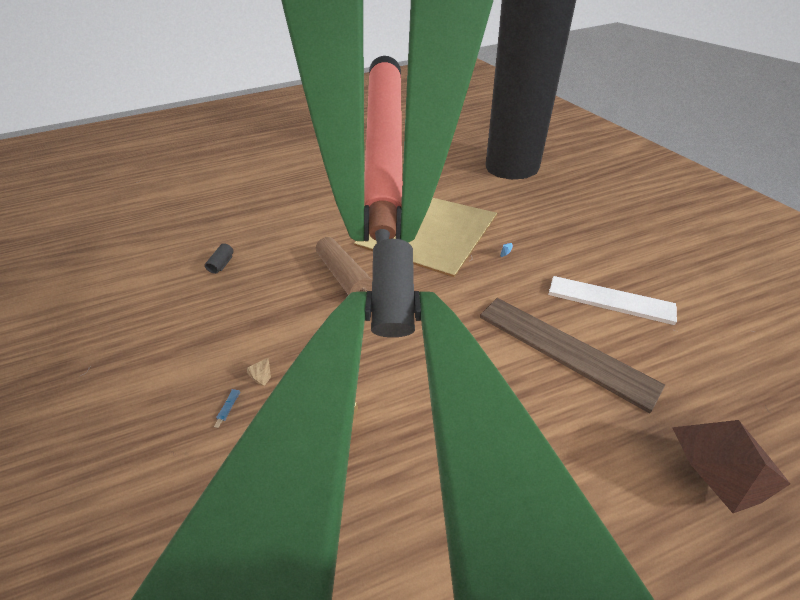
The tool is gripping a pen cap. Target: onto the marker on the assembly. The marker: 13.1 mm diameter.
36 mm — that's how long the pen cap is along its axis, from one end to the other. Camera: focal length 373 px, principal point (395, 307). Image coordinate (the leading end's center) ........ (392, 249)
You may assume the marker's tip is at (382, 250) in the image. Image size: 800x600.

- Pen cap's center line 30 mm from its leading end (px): (392, 316)
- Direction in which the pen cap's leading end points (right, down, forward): [0.00, -0.92, 0.39]
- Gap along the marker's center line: 3.3 mm
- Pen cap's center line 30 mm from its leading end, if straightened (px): (392, 314)
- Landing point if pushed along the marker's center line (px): (392, 242)

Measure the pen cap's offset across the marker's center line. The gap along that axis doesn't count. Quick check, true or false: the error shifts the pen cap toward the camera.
True

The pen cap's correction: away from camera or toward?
Away from the camera.

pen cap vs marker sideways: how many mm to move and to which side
4.5 mm, left

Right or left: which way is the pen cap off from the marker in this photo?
It's off to the right.

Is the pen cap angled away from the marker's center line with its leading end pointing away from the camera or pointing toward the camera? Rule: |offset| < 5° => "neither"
neither

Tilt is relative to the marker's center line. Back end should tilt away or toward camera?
toward
